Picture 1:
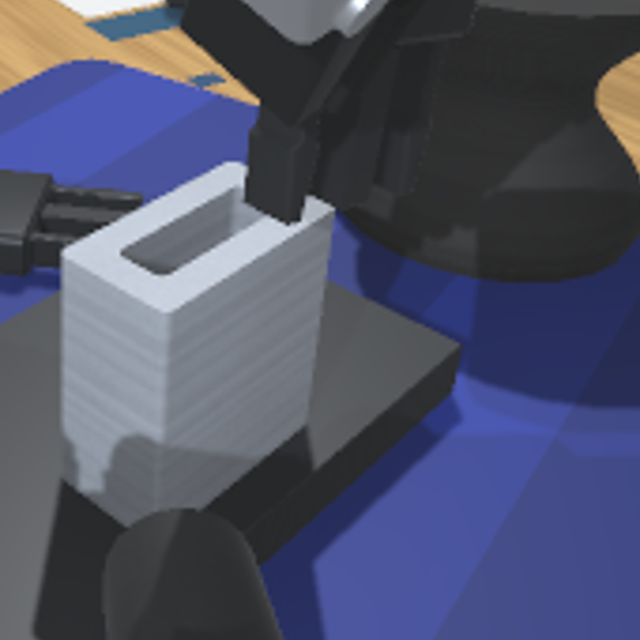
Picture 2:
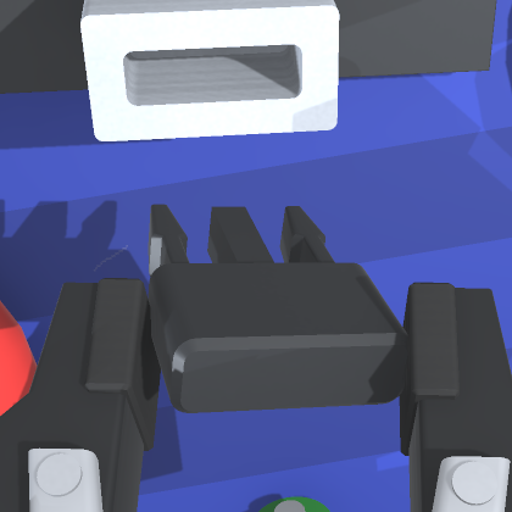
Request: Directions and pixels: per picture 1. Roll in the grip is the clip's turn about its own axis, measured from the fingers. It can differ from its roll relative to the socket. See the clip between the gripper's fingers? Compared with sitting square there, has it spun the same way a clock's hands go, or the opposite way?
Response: It has spun the same way as a clock's hands, by 8°.
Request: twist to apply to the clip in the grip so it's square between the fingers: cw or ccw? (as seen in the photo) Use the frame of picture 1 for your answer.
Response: ccw
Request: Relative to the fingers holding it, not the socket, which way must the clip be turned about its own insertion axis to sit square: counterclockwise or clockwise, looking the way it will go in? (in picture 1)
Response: Counterclockwise
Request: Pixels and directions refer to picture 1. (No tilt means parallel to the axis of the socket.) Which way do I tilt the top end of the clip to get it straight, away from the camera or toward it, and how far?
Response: Toward the camera, 8 degrees
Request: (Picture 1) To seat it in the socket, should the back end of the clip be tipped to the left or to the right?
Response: left
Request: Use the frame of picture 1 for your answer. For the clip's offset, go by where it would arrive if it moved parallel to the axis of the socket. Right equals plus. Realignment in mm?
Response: -14.6 mm
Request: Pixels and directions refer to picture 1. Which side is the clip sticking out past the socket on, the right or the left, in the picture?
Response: right
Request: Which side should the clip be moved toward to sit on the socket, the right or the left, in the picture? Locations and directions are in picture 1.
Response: left
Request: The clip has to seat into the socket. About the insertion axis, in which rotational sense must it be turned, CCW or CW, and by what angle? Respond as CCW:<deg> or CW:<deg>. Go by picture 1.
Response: CCW:9
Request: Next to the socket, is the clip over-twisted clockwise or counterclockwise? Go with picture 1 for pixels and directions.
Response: clockwise
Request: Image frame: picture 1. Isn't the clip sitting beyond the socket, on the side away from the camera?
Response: No
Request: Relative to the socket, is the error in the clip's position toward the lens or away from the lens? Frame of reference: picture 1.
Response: Toward the lens
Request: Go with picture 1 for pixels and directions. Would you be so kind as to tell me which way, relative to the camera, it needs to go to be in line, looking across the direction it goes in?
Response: Away from the camera
